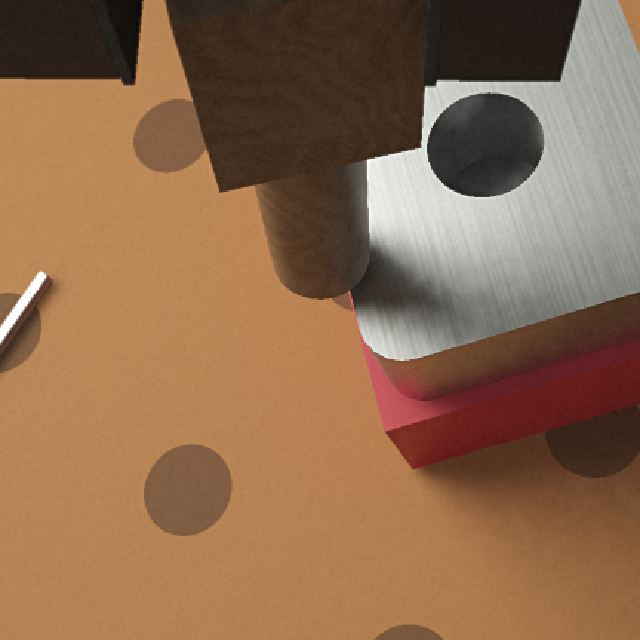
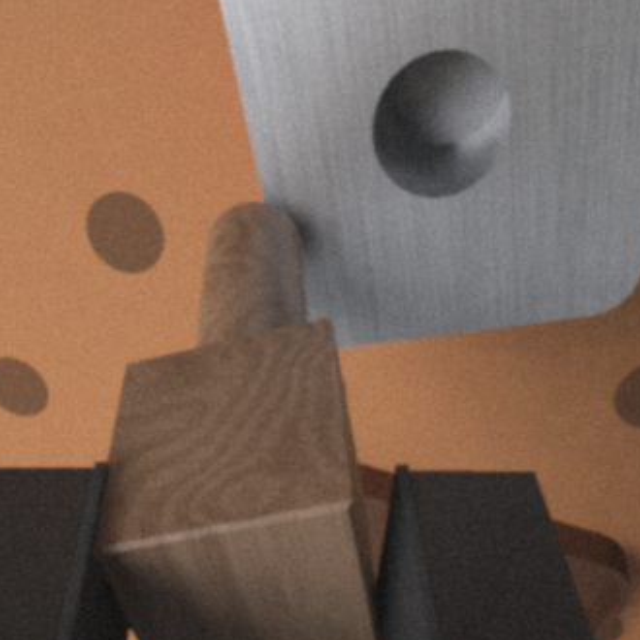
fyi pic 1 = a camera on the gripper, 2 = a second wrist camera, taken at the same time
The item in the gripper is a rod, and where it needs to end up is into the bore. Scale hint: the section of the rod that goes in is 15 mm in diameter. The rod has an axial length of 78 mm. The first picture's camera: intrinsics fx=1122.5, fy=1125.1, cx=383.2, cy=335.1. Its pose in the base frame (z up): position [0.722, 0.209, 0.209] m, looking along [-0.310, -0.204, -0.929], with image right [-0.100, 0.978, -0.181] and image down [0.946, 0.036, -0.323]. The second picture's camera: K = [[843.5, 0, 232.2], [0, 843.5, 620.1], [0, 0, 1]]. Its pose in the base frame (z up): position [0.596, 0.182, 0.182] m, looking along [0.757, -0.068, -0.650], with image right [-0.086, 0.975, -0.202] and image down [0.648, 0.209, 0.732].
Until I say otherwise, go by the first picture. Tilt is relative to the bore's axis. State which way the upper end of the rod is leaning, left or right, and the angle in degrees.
Right, 10 degrees
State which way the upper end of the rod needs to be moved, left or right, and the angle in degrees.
Left, 10 degrees
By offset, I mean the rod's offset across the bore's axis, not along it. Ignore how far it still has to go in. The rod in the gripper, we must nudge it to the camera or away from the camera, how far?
Away from the camera, 9 mm.
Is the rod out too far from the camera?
No
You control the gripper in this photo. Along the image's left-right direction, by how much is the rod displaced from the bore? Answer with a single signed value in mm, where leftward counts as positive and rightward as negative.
+30 mm
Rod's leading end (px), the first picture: (320, 254)
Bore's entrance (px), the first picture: (484, 144)
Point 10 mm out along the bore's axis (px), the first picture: (478, 111)
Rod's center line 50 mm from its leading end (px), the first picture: (296, 67)
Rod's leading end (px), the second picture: (253, 252)
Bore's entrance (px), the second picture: (440, 127)
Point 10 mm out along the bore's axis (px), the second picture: (436, 155)
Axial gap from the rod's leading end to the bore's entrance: 3 mm
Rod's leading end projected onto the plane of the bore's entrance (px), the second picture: (256, 243)
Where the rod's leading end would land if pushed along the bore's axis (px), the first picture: (325, 261)
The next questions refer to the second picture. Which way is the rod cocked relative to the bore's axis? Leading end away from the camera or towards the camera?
Away
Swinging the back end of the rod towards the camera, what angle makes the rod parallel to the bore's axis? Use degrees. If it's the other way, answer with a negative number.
-3
